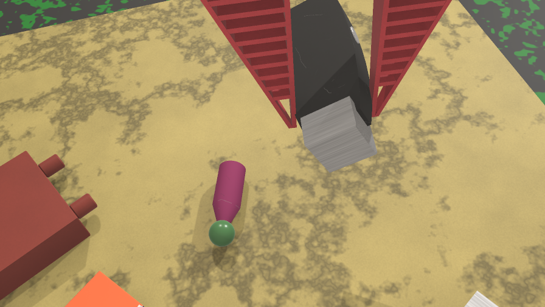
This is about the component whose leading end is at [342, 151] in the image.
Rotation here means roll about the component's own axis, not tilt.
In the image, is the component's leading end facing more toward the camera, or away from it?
Toward
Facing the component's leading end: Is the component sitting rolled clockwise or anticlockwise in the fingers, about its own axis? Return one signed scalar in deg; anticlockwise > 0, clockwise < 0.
27
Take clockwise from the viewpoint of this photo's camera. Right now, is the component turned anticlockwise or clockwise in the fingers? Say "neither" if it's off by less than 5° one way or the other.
Anticlockwise
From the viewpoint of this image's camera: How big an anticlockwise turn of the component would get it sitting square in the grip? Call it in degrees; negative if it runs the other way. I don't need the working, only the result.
-27
